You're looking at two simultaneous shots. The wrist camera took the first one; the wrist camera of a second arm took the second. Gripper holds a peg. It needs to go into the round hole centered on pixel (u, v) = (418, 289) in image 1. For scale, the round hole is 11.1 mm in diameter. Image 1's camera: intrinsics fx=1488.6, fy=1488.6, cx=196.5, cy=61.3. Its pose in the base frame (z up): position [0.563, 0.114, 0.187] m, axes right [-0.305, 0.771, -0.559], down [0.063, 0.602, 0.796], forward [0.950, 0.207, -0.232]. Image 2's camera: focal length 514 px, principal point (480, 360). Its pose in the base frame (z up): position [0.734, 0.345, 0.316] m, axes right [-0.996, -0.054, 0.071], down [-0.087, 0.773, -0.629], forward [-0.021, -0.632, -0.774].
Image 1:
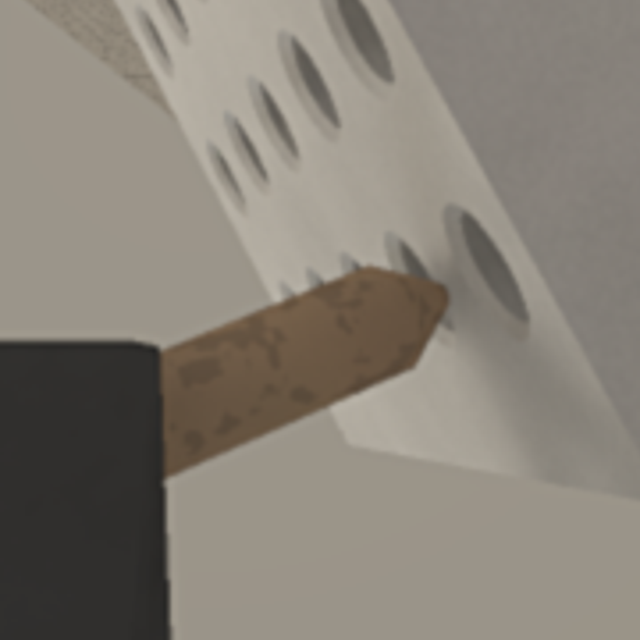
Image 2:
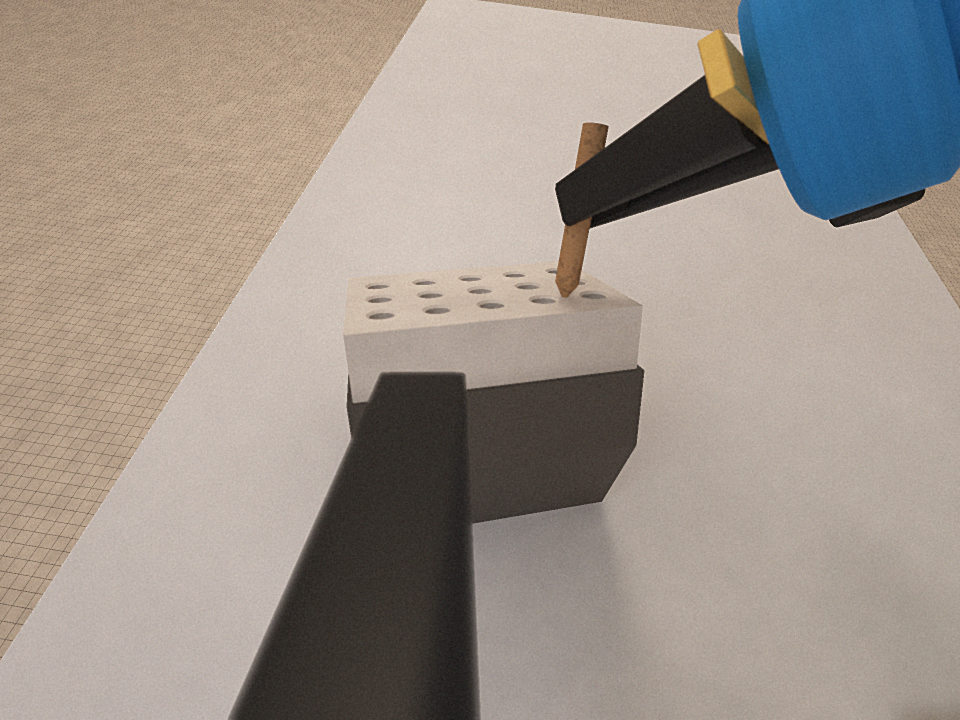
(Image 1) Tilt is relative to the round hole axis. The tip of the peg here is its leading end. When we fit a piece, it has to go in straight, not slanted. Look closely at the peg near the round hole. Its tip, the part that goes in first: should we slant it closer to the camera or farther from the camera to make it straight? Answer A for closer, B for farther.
A
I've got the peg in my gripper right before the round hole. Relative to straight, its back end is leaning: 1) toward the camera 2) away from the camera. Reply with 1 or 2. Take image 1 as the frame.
1
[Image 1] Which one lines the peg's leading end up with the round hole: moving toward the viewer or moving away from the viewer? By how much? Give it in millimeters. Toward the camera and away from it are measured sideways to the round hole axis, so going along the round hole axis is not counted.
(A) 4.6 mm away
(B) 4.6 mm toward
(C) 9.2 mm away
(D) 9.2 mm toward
C
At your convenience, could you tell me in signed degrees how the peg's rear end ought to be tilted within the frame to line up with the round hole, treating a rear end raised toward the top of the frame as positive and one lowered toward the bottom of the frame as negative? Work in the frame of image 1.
-4.9°
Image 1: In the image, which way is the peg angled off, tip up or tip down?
Tip down
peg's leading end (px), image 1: (443, 294)
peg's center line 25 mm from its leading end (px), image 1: (216, 391)
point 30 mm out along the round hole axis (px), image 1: (161, 429)
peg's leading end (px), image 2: (564, 297)
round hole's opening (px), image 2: (543, 299)
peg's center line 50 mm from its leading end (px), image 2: (585, 180)
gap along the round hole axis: 0.4 mm
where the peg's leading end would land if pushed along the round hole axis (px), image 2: (564, 298)
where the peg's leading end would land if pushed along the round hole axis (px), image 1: (446, 292)
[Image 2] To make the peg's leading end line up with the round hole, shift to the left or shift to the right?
left
